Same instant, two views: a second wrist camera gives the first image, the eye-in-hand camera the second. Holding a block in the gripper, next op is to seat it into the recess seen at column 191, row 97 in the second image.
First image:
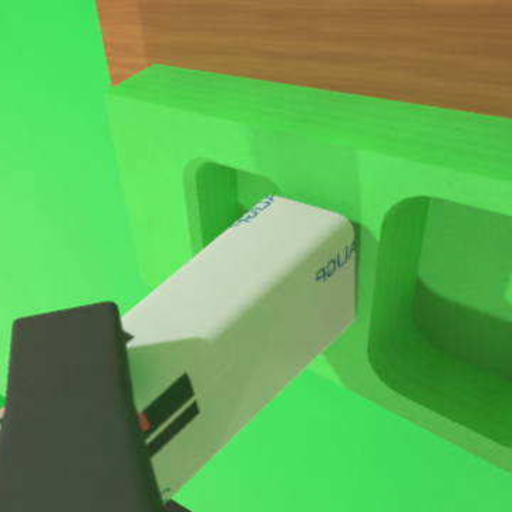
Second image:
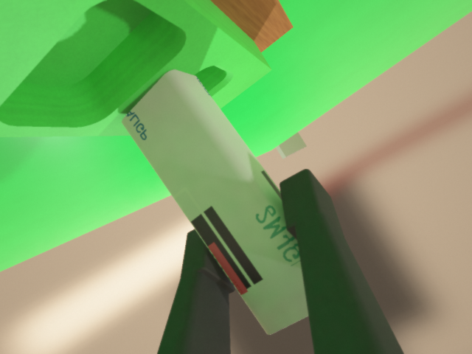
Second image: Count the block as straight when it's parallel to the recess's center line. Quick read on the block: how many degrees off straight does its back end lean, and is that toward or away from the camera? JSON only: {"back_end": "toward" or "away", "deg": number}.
{"back_end": "toward", "deg": 2}
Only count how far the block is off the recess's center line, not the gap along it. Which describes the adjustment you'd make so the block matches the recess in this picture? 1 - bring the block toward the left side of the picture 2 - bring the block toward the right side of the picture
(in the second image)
2
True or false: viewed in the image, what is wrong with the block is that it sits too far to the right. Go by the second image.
False
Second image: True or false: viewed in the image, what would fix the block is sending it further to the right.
True
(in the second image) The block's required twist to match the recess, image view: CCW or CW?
CW
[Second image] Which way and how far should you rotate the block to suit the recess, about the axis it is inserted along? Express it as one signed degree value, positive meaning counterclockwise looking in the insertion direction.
-2°
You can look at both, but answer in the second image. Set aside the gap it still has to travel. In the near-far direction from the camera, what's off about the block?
It's too near the camera.
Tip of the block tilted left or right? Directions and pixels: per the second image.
Left
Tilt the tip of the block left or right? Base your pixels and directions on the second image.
Right
